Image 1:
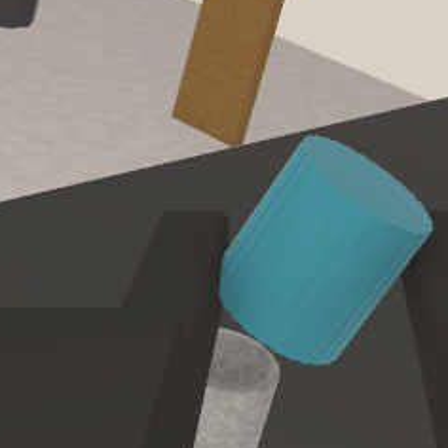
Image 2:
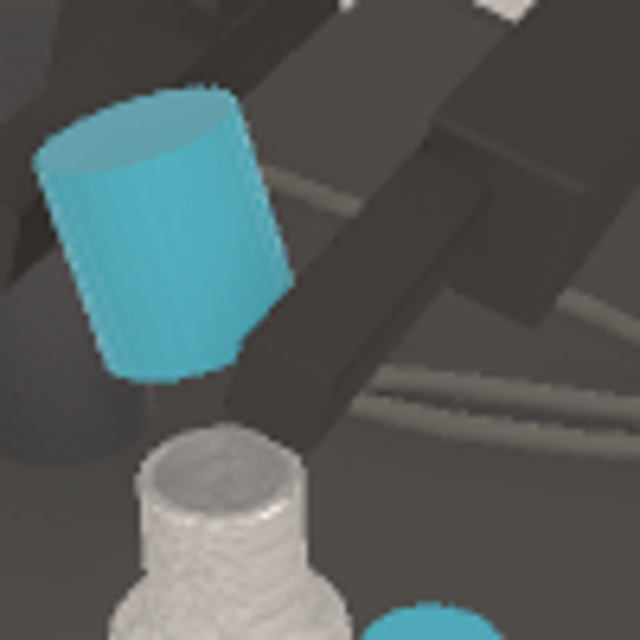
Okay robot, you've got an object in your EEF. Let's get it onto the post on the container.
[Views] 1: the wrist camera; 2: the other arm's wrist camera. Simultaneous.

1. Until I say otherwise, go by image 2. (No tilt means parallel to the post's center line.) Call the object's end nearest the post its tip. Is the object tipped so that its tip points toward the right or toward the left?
Its tip points toward the right.
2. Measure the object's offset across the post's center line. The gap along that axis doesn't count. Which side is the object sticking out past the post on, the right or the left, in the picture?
left
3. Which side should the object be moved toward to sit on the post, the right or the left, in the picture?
right
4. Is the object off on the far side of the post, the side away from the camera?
Yes
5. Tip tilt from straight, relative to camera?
10° toward the camera.
